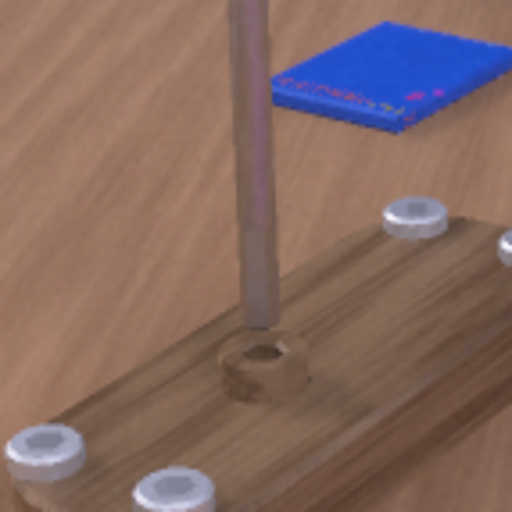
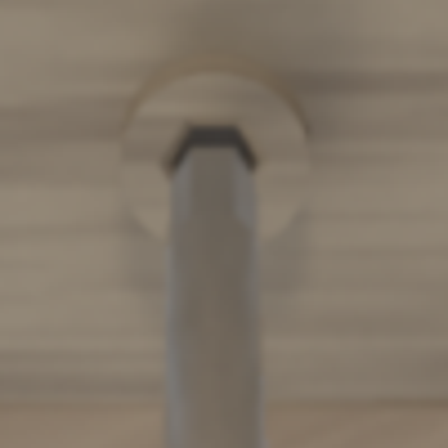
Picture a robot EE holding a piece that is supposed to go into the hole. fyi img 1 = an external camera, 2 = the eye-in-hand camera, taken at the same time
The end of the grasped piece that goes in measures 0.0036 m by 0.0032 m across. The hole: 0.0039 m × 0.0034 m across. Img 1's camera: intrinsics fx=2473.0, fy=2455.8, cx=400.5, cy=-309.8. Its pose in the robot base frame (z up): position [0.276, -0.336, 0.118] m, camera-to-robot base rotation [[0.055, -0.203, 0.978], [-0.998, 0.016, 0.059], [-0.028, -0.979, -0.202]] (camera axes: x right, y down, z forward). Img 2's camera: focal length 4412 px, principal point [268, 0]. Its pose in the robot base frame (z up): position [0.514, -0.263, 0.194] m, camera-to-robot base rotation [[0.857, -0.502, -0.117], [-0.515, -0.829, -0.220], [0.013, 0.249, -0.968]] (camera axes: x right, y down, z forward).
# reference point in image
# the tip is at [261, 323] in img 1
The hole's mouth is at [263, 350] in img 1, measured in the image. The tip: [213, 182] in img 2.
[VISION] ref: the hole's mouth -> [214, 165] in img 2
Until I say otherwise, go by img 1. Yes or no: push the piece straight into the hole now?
Yes. It's lined up and straight, so push it straight in.
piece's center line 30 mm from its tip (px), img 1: [248, 15]
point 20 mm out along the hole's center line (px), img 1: [254, 147]
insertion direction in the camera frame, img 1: [0.03, 0.98, 0.20]
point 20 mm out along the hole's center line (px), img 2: [215, 312]
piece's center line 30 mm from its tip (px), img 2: [214, 423]
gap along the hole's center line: 2.6 mm
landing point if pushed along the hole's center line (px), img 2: [213, 164]
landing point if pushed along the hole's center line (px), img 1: [262, 350]
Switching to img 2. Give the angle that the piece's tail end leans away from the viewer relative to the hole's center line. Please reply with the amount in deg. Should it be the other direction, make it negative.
0
